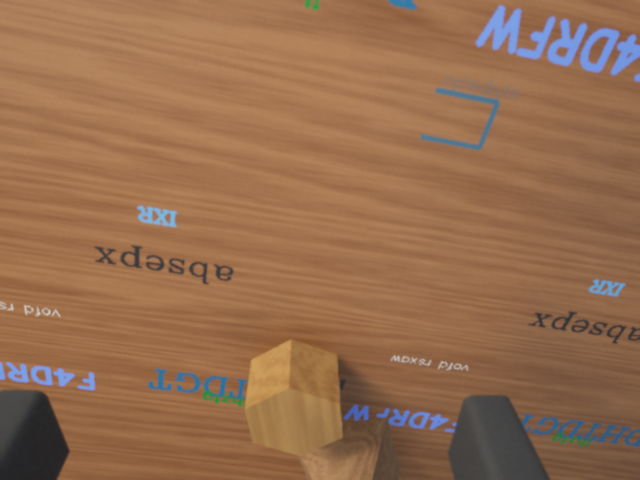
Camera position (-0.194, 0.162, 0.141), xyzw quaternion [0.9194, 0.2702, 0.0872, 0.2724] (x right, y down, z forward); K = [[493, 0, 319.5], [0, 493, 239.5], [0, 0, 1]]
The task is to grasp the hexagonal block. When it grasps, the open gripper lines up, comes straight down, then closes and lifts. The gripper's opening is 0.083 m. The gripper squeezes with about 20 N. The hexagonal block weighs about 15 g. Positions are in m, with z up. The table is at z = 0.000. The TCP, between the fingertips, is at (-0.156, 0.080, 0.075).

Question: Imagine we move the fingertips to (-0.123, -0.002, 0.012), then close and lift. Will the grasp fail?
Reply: Yes

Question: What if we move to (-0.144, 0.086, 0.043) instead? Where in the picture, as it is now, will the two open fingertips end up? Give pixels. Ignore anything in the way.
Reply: (162, 323) and (472, 328)

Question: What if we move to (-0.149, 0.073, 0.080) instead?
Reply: (67, 473) and (458, 475)
